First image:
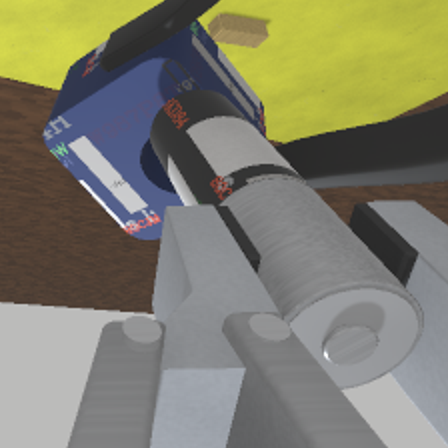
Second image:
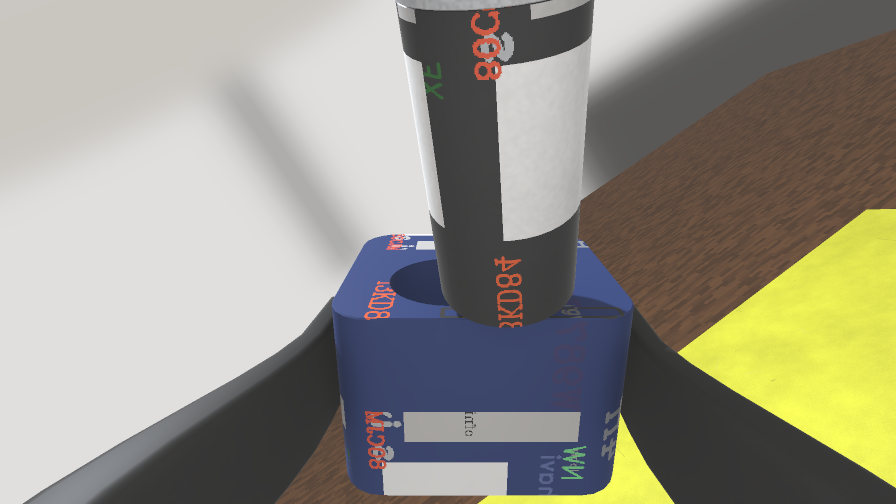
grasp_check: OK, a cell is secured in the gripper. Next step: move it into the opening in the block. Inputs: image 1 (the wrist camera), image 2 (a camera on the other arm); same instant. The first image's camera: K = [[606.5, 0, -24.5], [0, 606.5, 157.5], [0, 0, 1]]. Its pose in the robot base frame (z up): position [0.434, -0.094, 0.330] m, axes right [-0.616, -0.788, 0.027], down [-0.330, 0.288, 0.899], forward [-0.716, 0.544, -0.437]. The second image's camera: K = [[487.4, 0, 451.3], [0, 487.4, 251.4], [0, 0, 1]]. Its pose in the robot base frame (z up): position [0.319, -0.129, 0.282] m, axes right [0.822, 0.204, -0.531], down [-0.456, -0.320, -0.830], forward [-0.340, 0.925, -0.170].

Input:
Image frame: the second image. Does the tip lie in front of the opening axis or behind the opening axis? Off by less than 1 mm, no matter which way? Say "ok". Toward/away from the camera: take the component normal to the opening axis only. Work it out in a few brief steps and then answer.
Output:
The second image: tip at [506, 280], opening at [451, 279]
The first image: tip at [193, 129], opening at [183, 161]
Let g be the gap along the axis, d the offset away from the second image's camera, and s the offset to the right in the second image
s ≈ 9.3 mm
In the second image it looks -0.2 mm out along the axis: 0.93 g + 0.38 d - 0.02 s = -0.2
In the first image it looks 1.6 mm across the axis (right is positive): -0.82 d - 0.57 s = 1.6
Solving: g = 3.4 mm, d = -8.4 mm
Answer: in front

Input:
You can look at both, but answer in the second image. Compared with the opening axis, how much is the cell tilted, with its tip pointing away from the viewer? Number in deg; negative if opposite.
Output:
19

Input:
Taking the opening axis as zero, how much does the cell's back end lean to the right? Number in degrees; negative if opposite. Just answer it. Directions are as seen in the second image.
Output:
-5
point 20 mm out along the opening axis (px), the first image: [179, 211]
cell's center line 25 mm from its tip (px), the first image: [230, 180]
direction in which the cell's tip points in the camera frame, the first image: [0.00, -0.47, 0.88]
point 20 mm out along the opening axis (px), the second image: [451, 167]
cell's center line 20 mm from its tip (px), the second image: [501, 168]
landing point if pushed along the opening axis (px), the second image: [506, 300]
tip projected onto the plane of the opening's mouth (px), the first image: [193, 121]
